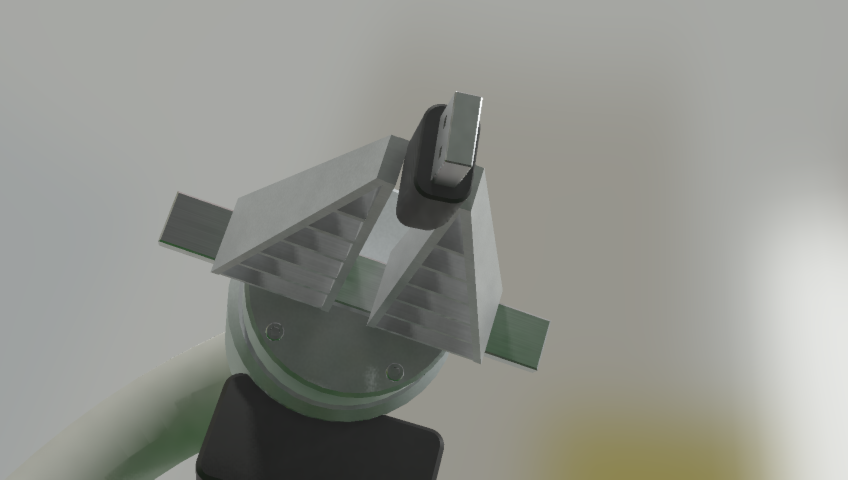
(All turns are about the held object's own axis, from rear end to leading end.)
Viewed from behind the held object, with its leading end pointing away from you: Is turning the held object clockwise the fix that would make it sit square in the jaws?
no

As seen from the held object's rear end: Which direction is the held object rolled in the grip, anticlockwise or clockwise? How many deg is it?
8° clockwise

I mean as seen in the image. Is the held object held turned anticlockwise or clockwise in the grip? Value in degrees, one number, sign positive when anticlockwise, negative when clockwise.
+8
